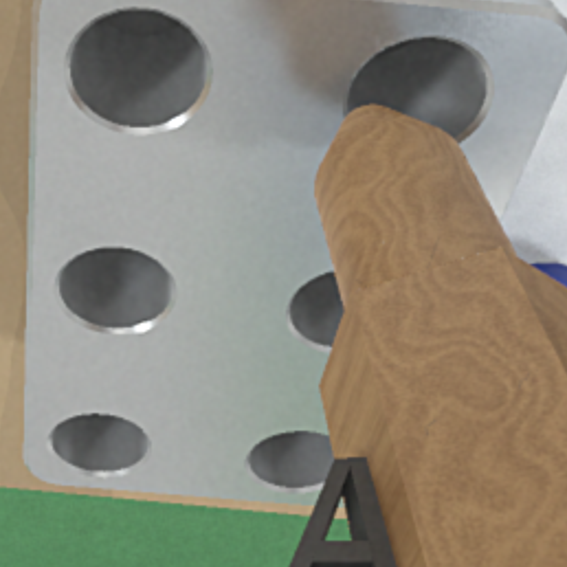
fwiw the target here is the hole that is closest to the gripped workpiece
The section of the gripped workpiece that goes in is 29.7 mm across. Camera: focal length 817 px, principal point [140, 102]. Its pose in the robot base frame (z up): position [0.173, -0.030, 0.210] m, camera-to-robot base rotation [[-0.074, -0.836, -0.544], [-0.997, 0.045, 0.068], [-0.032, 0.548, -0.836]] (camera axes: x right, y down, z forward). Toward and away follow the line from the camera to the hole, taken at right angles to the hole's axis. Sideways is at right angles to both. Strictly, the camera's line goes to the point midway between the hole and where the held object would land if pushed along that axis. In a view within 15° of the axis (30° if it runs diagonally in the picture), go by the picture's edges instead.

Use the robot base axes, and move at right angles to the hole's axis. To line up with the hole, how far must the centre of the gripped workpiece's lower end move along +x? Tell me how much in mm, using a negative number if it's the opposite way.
+1.3

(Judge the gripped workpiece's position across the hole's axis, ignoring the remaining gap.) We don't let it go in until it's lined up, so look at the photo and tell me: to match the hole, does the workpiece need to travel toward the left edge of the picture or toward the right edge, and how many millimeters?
Toward the right edge, 11.7 mm

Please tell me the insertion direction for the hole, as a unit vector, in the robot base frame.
[0.00, 0.00, -1.00]

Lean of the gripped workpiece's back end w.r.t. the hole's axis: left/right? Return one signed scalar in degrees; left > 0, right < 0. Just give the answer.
-1

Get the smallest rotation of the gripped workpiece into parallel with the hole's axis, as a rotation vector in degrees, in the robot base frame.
[-2, 2, 0]

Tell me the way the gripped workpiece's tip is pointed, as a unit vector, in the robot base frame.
[0.03, 0.03, -1.00]

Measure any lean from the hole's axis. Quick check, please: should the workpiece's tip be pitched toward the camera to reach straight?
No

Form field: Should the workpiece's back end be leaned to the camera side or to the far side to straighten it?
The back end should be leaned 2° to the camera side.

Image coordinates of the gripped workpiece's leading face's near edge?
[359, 107]

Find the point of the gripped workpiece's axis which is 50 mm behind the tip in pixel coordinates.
[438, 307]

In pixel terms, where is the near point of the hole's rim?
[397, 46]

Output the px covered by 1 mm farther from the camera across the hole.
3.7

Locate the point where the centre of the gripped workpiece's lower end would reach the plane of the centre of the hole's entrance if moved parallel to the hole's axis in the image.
[361, 107]

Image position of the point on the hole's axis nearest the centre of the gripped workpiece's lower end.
[426, 120]
